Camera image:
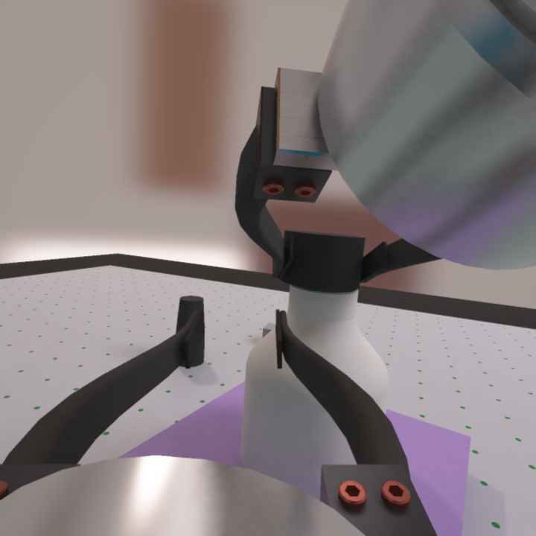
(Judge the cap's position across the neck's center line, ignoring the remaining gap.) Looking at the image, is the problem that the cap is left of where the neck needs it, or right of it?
It's left of it.
